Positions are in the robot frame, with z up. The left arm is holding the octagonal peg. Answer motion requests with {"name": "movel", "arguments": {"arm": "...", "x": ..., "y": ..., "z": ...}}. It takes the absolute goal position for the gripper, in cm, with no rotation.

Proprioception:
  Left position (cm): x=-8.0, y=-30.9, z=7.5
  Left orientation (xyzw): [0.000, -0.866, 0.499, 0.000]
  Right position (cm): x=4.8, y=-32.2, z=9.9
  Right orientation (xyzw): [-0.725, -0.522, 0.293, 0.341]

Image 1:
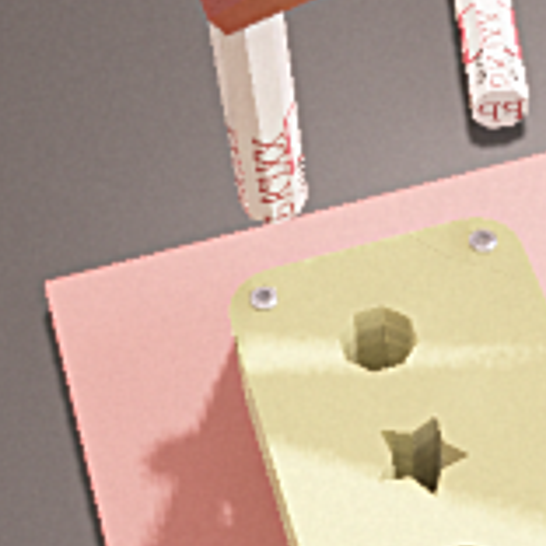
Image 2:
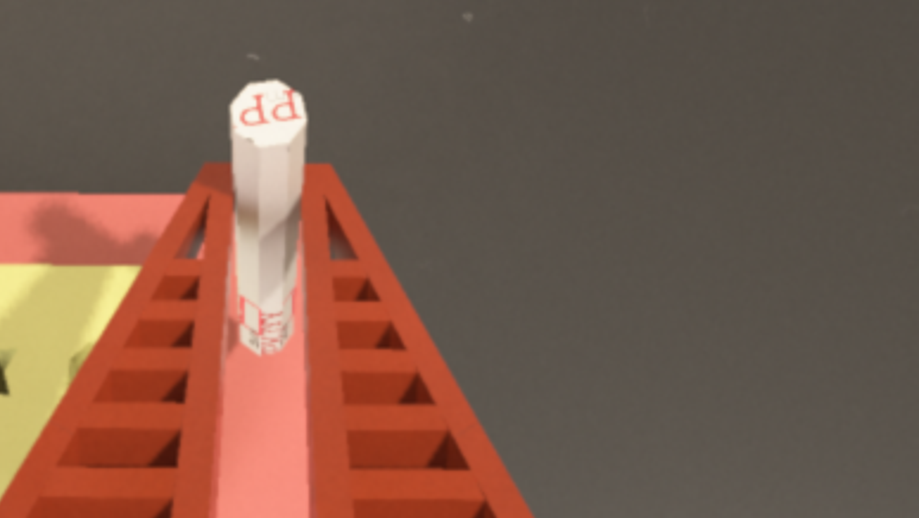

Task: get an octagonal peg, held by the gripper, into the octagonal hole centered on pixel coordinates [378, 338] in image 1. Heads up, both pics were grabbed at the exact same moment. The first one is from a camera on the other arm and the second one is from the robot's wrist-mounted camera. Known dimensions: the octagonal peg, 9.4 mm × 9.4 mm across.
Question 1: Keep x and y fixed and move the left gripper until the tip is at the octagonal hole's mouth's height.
{"name": "movel", "arguments": {"arm": "left", "x": -8.0, "y": -30.9, "z": 7.4}}
